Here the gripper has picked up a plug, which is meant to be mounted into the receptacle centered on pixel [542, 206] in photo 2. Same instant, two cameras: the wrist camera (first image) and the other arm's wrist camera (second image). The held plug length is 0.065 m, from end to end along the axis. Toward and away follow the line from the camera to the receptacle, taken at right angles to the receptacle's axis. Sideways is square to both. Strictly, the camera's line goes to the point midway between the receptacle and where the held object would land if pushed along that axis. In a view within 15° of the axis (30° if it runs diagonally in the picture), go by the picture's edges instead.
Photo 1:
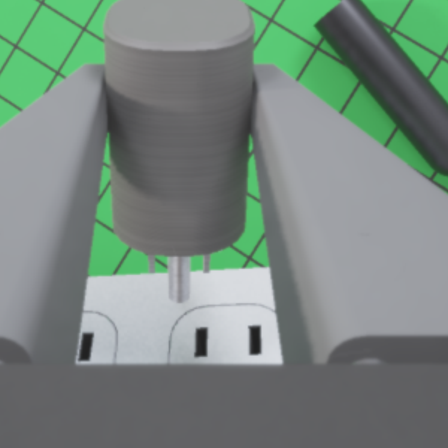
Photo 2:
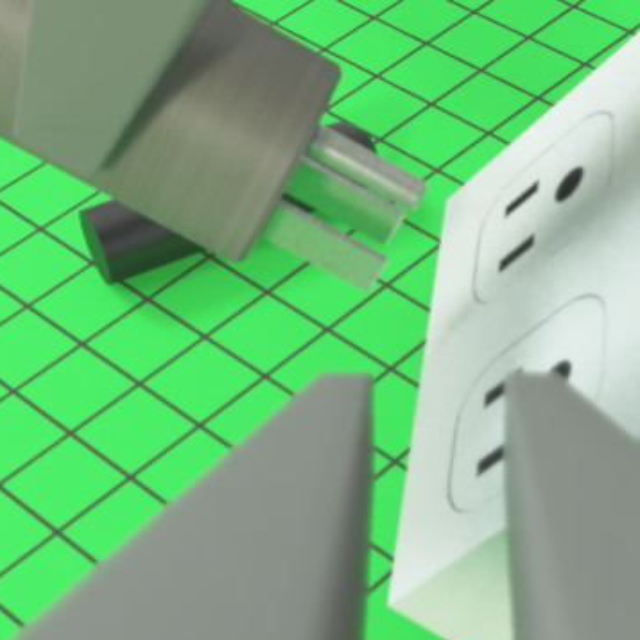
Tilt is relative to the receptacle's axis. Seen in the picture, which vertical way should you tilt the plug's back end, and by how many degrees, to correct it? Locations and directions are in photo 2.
Up, 7°
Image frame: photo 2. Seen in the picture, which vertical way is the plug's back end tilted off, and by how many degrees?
Down, 7°
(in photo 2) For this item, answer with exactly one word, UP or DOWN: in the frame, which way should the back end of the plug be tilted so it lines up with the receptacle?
UP
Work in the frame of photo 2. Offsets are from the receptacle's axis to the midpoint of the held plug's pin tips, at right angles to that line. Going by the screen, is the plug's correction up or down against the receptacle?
The correction is up on the screen.
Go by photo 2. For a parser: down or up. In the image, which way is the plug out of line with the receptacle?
down
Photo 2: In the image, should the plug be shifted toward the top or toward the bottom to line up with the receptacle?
Toward the top
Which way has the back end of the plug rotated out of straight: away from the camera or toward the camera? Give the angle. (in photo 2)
Away from the camera, 14°
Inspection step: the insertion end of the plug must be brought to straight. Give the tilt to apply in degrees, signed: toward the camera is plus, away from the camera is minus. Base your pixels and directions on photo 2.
-14°
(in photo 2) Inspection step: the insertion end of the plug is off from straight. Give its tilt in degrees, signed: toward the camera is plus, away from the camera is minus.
14°
